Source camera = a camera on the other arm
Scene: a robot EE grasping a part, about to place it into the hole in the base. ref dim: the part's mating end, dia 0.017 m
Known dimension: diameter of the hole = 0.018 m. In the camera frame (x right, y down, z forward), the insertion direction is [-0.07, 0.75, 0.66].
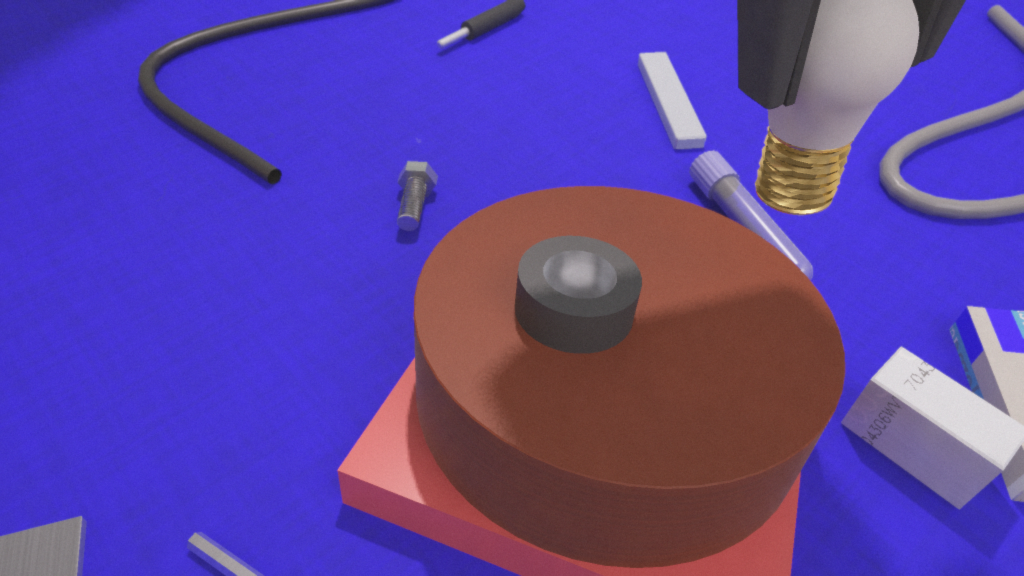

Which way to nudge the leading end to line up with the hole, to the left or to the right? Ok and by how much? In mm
left, 41.4 mm

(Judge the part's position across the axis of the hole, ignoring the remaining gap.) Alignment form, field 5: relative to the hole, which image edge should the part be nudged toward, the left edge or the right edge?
Left edge

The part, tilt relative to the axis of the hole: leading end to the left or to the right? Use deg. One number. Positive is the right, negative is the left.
5

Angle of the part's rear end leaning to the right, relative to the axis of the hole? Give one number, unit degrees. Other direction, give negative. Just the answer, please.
-5

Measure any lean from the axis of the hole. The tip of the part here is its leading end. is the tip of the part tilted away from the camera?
yes

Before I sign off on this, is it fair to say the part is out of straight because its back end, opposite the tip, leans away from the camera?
No
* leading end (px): (793, 193)
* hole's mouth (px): (580, 273)
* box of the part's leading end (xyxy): [756, 172, 830, 215]
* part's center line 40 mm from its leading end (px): (842, 16)
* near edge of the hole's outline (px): (570, 296)
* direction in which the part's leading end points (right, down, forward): [0.05, 0.71, 0.70]
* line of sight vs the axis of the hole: 50°
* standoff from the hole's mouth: 26.5 mm
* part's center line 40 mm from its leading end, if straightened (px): (864, 11)
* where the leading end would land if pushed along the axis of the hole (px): (757, 283)
